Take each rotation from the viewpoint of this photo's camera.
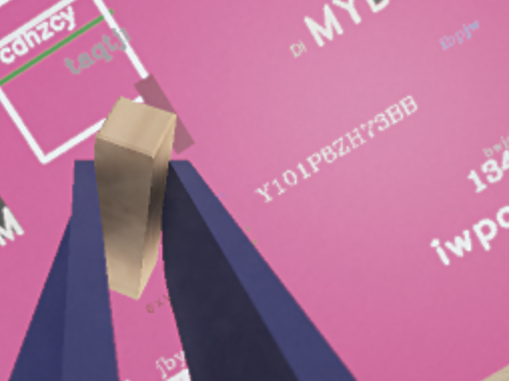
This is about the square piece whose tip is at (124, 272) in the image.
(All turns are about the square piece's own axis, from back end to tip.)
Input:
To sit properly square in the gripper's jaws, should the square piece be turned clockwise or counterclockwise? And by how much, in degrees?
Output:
counterclockwise, 25.2 degrees
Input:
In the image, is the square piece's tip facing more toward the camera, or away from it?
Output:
away
